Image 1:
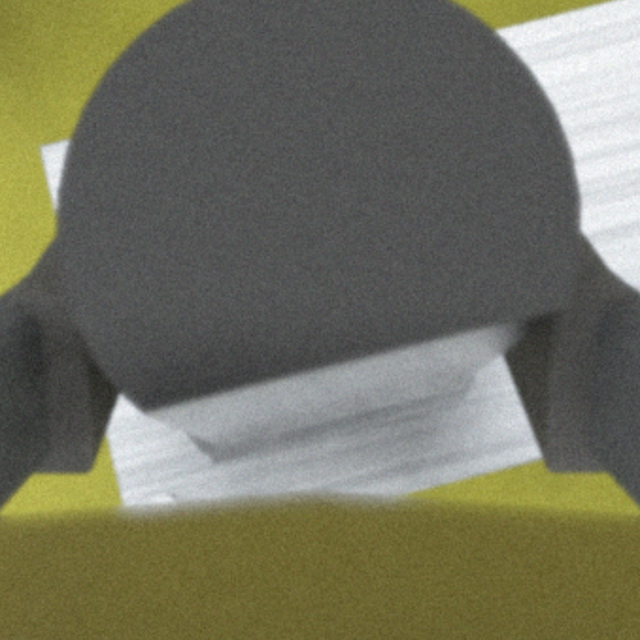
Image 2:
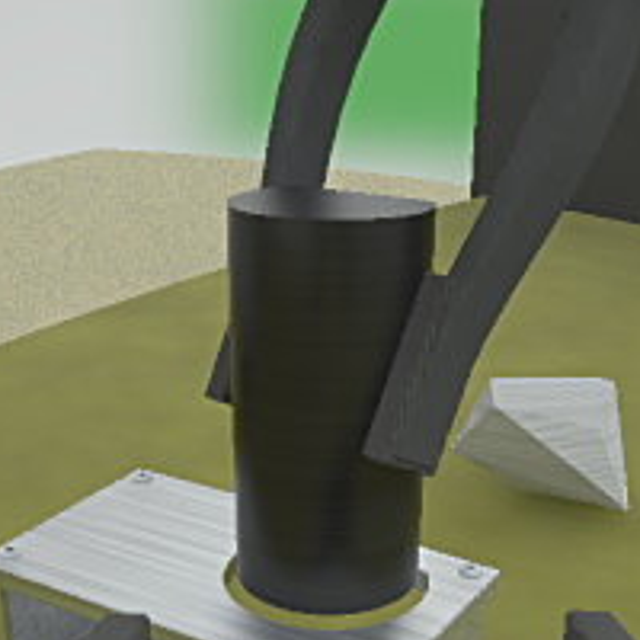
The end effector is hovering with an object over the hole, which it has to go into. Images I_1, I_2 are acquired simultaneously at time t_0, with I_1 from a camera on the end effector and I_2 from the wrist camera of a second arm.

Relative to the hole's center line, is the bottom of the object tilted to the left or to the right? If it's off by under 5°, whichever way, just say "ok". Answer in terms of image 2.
ok
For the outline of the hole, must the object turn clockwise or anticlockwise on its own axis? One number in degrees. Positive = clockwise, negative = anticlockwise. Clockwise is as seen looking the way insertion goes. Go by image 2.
0
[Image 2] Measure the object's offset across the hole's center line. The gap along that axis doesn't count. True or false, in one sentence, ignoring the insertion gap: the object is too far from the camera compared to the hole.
True, it is too far from the camera.
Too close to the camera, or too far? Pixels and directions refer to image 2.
Too far.
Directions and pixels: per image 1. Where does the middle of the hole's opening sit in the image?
(315, 333)
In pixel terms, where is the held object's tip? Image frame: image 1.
(317, 337)
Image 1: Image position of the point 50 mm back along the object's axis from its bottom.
(317, 280)
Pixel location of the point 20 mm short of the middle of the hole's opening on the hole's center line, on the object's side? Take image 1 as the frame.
(313, 315)
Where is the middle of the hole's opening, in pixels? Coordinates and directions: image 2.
(326, 575)
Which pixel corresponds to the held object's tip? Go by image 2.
(327, 569)
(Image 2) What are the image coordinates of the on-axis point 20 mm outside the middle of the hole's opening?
(328, 493)
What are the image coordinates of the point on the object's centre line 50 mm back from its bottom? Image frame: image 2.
(330, 350)
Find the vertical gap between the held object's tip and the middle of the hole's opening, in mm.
1 mm
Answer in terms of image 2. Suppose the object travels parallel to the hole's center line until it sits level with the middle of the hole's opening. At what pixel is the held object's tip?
(327, 574)
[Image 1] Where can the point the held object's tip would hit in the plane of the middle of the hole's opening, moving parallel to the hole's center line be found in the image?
(317, 338)
